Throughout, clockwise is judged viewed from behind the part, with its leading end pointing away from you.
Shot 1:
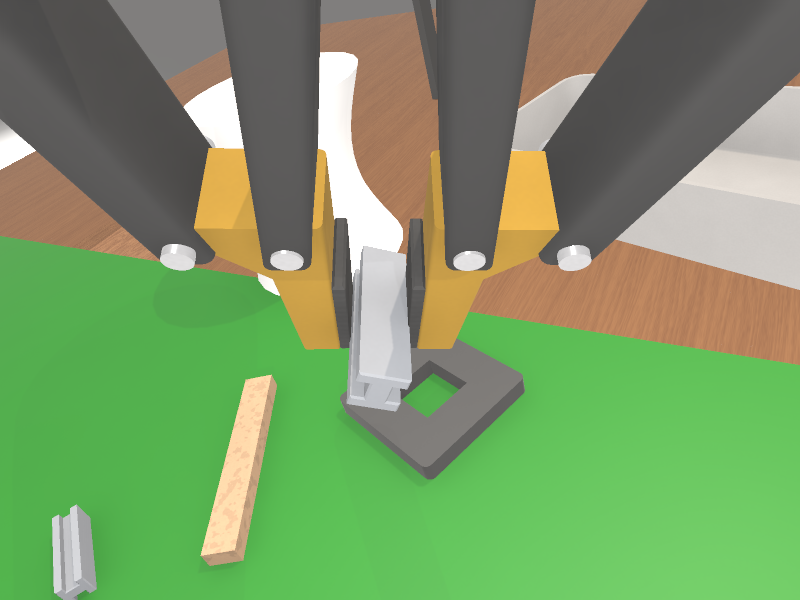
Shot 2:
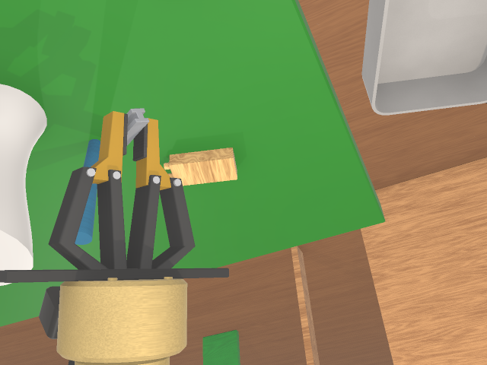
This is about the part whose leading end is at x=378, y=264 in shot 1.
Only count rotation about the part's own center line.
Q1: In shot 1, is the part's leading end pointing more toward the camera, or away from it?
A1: away
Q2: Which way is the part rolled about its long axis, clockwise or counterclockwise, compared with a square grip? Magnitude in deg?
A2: clockwise, 15 degrees
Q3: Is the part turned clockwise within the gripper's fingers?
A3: yes
